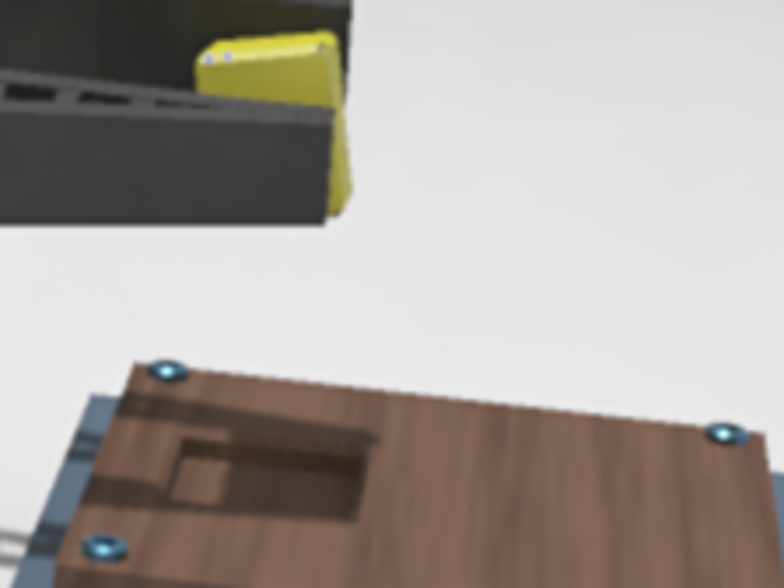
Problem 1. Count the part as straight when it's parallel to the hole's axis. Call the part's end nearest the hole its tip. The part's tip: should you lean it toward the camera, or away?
away
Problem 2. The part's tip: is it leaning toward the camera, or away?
toward
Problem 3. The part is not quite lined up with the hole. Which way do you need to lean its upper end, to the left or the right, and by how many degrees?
To the right, 10°
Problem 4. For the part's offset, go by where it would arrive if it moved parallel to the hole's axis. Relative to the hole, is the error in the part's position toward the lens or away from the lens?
Toward the lens
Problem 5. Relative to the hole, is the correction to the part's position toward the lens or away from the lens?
Away from the lens
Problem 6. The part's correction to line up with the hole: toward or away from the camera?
Away
